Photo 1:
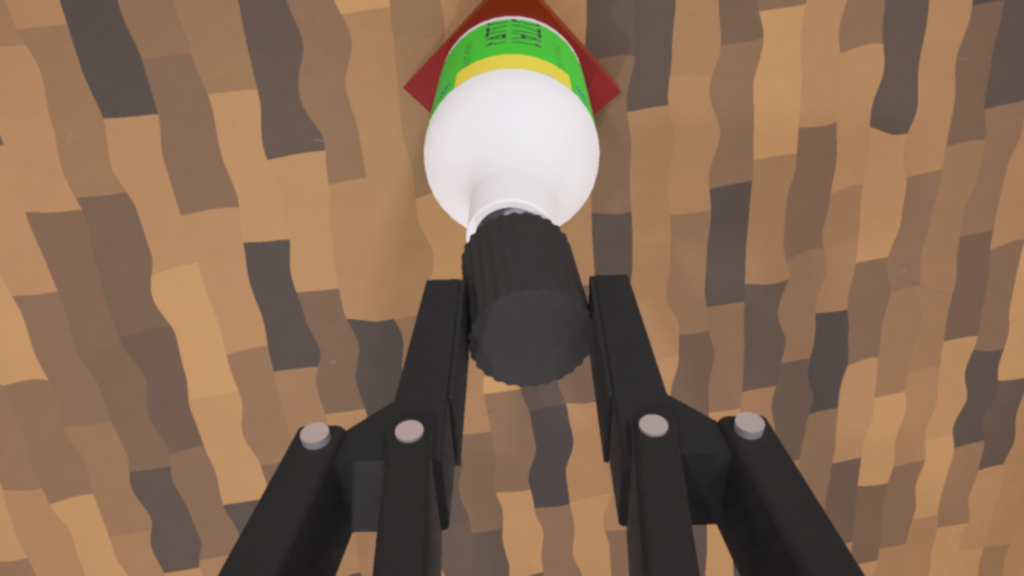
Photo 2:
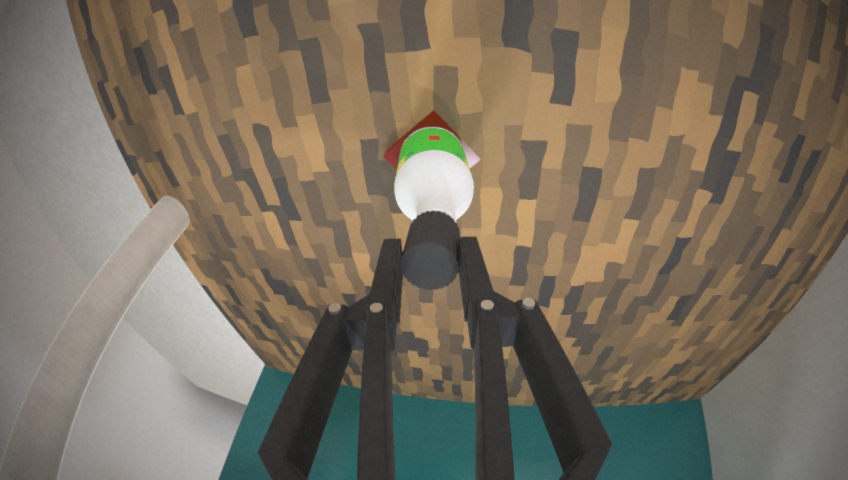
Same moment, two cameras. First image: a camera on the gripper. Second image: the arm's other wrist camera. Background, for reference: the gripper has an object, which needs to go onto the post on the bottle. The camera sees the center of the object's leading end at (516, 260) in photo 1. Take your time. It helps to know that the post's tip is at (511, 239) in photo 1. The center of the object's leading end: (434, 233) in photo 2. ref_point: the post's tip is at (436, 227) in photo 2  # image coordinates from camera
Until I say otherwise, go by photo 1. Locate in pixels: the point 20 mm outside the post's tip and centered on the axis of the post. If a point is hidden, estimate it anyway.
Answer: (511, 285)

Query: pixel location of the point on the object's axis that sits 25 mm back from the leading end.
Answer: (529, 325)

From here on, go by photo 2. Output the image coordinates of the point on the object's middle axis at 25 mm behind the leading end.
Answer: (430, 261)

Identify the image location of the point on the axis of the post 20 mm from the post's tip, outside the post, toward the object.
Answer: (437, 248)

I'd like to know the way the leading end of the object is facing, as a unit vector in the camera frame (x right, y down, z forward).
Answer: [0.10, -0.53, 0.84]

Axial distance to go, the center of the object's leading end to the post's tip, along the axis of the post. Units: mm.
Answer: 7.5 mm

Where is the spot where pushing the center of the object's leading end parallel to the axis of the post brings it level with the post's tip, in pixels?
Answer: (434, 225)

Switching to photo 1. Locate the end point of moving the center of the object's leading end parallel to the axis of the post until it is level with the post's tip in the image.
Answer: (516, 244)

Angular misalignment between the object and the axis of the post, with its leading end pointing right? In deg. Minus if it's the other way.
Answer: -6

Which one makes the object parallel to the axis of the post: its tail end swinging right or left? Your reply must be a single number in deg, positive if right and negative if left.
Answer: -6

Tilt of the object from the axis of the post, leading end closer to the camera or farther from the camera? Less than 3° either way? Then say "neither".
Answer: neither

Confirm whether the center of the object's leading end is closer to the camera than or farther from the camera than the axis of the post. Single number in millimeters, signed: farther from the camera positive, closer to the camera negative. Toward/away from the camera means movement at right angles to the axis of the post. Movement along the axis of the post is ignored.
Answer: 1.2

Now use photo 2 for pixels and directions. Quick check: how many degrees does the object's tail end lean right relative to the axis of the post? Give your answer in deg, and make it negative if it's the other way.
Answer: -6

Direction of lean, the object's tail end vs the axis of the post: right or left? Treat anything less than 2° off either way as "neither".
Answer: left

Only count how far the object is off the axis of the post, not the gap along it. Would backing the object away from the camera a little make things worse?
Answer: No

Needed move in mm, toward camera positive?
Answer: -1.3 mm
